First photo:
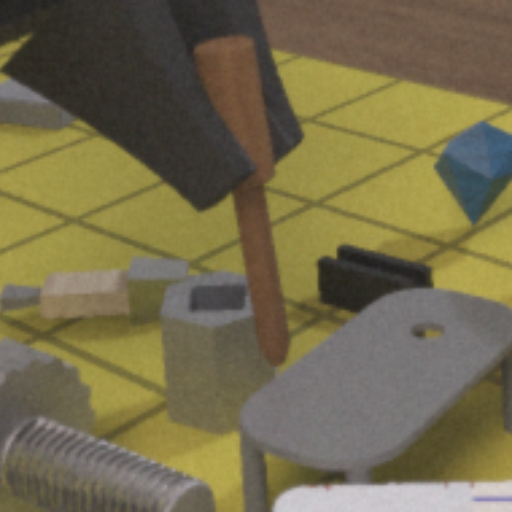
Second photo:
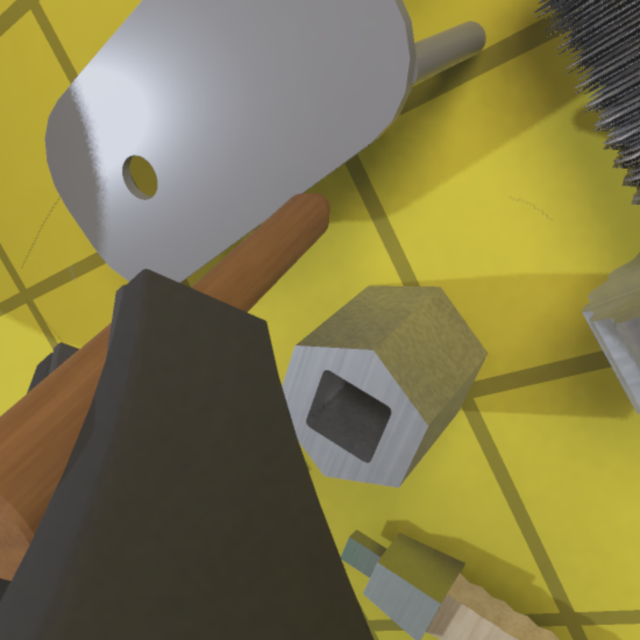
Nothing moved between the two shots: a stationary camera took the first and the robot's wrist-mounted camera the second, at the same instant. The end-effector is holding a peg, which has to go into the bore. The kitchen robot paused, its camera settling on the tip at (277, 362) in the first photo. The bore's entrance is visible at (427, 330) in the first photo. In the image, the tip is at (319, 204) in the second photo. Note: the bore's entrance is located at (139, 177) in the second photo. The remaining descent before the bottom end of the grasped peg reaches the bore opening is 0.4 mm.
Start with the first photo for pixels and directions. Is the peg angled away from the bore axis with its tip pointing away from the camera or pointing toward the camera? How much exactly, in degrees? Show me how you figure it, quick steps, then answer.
Tip at (277, 362)
50 mm back along its center line: (238, 134)
If it were straight, that would be at (263, 137)
The difference has a component of 5.8 px away from the camera
At about 1.73 px/mm, that's 5.8 / 1.73 = 3.4 mm
Its tail end leans asin(3.4 / 50) = 4° that way, so its tip points toward the camera
Answer: Toward, 4 degrees
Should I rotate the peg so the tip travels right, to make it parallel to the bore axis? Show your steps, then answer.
Tip at (277, 362)
50 mm back along its center line: (238, 134)
If it were straight, that would be at (263, 137)
The difference has a component of 25.6 px left
At about 4.8 px/mm, that's 25.6 / 4.8 = 5.3 mm
Its tail end leans asin(5.3 / 50) = 6° that way, so its tip points right
Answer: No
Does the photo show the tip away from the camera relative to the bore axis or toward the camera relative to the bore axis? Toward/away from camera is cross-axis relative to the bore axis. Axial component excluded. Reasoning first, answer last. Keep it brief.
The first photo: tip at (277, 362), bore at (427, 330)
The second photo: tip at (319, 204), bore at (139, 177)
Let g be the gap along the axis, d the offset away from the first photo's camera, and s the offset to the right in the first photo
s ≈ -32.5 mm
In the first photo it looks -5.4 mm out along the axis: 0.89 g + 0.45 d + 0.02 s = -5.4
In the second photo it looks 13.5 mm across the axis (down is positive): 0.74 d - 0.67 s = 13.5
Solving: g = 0.3 mm, d = -11.2 mm
Answer: Toward
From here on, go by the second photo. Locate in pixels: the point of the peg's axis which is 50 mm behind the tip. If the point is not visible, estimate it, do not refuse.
(114, 401)
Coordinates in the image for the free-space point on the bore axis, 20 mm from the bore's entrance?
(50, 216)
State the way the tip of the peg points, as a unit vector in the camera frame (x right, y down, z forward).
[0.44, -0.53, 0.73]
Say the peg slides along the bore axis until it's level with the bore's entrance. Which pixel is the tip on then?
(320, 203)
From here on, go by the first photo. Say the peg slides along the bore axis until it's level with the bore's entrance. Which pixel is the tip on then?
(277, 364)
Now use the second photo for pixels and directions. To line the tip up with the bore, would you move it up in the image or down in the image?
Up
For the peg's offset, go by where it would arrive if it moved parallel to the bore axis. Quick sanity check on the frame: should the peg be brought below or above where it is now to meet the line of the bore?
Above
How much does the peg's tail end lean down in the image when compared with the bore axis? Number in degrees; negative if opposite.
+7
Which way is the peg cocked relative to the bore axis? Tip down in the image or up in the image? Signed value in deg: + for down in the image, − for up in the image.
-7
